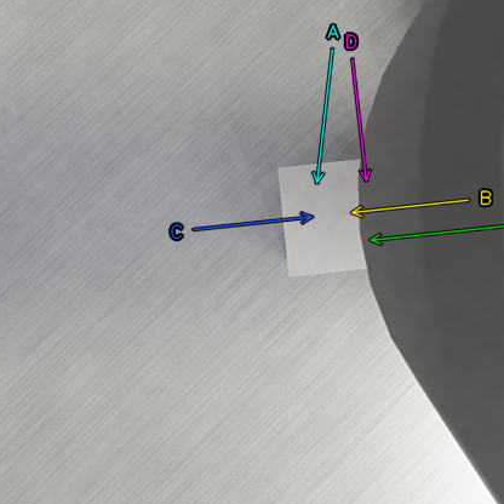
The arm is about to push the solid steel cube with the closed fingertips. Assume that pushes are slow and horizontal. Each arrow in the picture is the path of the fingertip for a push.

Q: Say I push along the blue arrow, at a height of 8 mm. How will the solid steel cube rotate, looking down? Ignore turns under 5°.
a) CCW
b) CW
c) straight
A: c

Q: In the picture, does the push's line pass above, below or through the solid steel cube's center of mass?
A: Through it

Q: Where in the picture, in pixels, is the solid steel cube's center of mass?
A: (334, 215)

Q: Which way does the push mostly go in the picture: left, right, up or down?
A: right

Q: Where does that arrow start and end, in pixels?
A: From (193, 229) to (311, 216)
